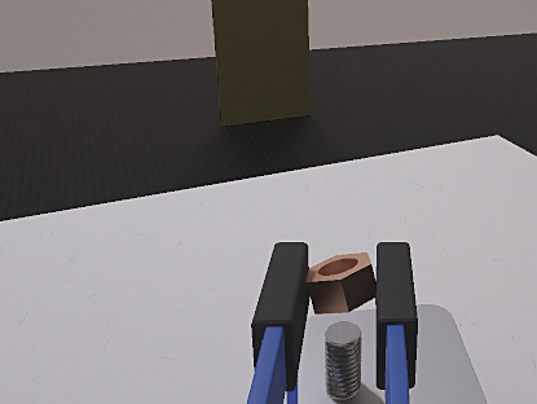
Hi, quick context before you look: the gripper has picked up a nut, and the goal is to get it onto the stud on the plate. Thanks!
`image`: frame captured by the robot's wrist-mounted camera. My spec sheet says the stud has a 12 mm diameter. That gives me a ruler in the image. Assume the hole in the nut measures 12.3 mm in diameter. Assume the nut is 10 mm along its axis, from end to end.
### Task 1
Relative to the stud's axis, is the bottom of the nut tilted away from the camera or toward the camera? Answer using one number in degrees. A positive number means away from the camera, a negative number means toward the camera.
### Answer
-14
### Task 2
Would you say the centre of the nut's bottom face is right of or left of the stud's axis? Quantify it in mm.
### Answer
Right, 0.9 mm
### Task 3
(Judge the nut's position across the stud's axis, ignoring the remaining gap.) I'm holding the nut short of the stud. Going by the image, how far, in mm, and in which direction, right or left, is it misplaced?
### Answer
0.9 mm, right
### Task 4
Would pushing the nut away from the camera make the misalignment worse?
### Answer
No
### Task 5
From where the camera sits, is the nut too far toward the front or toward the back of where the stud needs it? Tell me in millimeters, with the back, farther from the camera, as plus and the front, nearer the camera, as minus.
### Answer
-6.2 mm
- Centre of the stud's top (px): (343, 332)
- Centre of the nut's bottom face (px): (346, 298)
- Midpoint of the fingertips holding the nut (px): (342, 273)
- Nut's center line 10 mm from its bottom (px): (338, 267)
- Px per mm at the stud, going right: 3.2
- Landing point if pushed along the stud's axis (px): (346, 345)
